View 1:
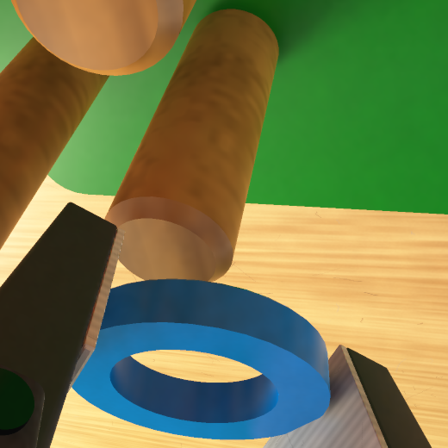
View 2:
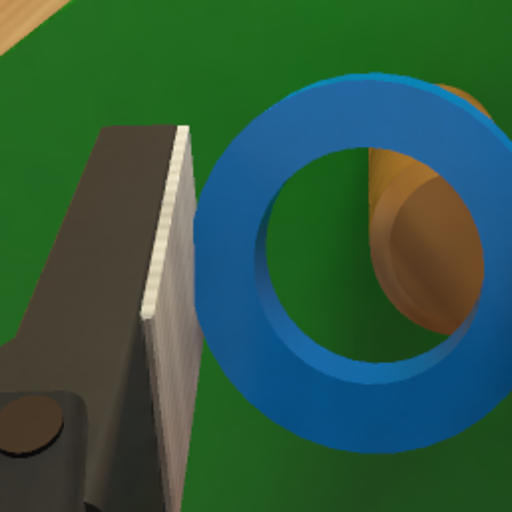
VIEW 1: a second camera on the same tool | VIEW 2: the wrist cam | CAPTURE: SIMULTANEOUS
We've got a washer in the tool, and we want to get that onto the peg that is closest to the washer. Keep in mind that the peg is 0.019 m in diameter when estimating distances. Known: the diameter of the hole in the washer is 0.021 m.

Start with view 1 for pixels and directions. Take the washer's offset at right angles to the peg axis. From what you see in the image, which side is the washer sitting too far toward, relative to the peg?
The right

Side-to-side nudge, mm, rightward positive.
-8 mm

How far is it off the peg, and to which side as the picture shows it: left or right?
8 mm to the right

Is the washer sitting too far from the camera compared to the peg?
Yes

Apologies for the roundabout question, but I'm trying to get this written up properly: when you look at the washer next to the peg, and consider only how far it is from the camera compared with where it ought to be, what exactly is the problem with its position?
It's too far from the camera

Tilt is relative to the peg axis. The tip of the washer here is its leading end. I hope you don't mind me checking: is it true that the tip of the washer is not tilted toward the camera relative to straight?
No

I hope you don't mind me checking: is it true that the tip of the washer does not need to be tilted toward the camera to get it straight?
Yes

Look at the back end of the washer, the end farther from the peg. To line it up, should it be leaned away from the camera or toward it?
Toward it

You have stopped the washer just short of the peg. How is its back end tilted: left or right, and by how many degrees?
Right, 7°
